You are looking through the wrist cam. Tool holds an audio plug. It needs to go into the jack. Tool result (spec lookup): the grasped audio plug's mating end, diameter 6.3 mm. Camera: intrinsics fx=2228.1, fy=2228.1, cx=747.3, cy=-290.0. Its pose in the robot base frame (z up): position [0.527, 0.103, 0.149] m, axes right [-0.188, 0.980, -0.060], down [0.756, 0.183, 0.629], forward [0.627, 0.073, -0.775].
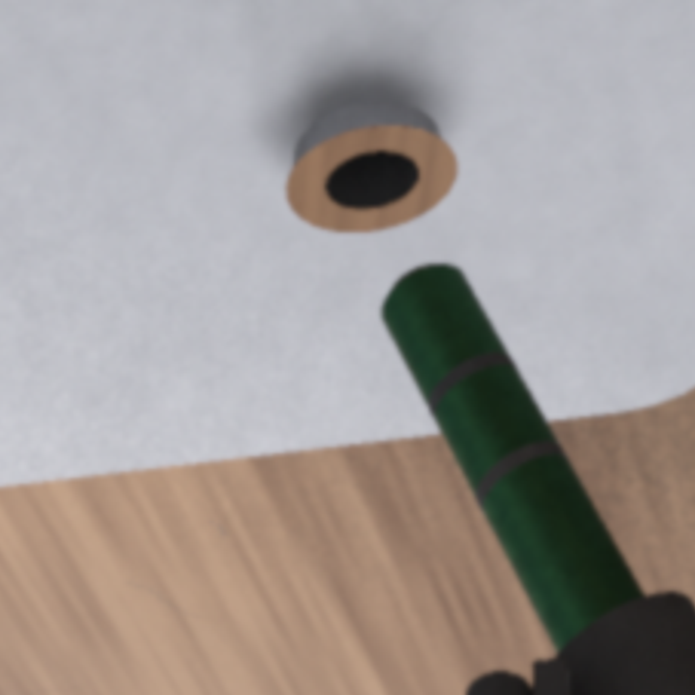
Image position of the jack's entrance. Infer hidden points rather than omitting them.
(372, 180)

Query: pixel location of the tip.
(417, 286)

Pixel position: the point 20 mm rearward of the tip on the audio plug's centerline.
(544, 519)

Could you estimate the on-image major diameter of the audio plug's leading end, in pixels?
66 px

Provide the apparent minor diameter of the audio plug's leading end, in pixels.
35 px

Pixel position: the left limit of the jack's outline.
(325, 189)

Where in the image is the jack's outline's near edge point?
(367, 151)

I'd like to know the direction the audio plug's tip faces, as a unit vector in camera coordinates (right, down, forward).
[-0.50, -0.58, 0.64]

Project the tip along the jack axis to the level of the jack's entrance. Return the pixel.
(395, 152)

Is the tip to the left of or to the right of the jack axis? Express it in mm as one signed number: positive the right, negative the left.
2.0

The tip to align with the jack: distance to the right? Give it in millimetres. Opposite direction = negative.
-2.0

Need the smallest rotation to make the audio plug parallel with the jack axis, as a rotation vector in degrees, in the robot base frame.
[15, 3, -1]

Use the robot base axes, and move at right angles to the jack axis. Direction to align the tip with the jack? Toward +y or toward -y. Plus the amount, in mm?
-y, 1.3 mm

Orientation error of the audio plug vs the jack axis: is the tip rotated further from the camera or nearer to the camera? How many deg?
further, 0.7 deg

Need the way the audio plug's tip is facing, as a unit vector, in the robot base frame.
[0.06, -0.55, -0.83]

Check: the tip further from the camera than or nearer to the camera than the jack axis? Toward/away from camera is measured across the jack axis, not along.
nearer

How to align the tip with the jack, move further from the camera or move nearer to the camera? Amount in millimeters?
further, 2.8 mm

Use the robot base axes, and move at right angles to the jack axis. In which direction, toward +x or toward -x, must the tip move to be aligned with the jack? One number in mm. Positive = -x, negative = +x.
-3.1

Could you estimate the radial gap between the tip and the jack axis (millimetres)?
3.4 mm
